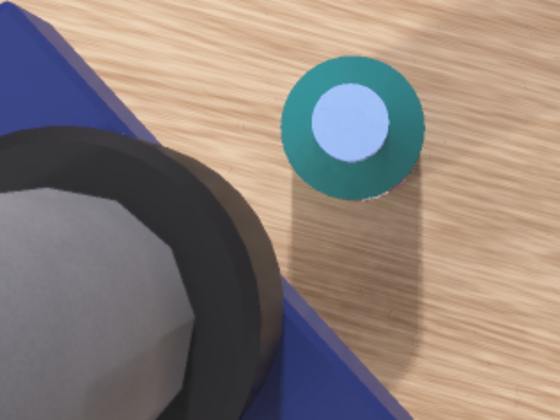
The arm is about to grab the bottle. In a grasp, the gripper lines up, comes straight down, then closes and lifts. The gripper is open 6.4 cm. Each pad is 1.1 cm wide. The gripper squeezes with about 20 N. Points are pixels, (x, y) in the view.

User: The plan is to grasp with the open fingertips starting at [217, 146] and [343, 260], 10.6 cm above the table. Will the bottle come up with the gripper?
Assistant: No
